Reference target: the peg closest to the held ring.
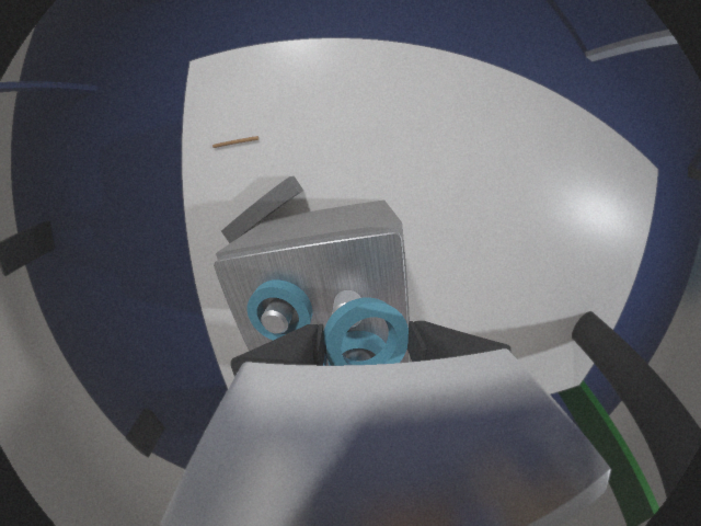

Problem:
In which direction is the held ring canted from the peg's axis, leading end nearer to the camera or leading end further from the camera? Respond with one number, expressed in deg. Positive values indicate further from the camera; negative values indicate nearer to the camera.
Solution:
16

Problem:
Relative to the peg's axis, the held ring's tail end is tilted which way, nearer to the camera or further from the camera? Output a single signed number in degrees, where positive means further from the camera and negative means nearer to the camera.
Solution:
-16

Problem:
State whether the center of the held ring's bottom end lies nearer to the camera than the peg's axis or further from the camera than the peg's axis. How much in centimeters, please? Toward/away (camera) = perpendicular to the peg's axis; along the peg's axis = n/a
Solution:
0.11 cm further

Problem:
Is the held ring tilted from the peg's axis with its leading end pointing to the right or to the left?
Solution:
Left

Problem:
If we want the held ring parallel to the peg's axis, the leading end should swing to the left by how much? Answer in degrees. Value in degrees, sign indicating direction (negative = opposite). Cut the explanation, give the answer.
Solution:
-18
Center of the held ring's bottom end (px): [363, 337]
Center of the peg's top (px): [346, 317]
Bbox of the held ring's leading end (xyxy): [322, 297, 400, 372]
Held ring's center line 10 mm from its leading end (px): [369, 344]
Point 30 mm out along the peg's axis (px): [344, 350]
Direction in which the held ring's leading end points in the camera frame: [-0.28, -0.10, 0.96]
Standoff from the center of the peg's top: 1.71 cm
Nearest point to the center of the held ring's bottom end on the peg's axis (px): [345, 335]
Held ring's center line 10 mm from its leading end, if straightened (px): [363, 348]
